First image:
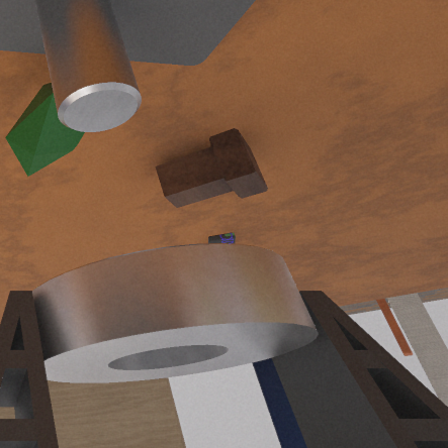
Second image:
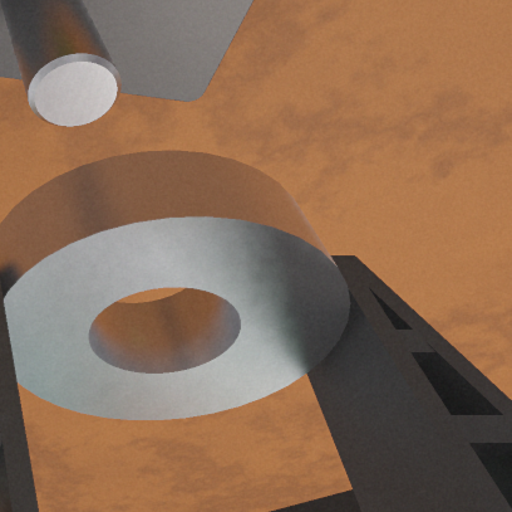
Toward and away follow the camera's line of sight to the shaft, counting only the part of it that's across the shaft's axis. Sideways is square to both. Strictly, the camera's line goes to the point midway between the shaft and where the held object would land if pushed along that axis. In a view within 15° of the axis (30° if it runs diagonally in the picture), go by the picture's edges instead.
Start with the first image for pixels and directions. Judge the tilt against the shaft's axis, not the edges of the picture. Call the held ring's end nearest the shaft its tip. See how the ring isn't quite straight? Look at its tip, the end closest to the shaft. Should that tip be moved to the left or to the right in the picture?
Right
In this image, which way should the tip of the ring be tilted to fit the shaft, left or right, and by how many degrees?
Right, 2 degrees
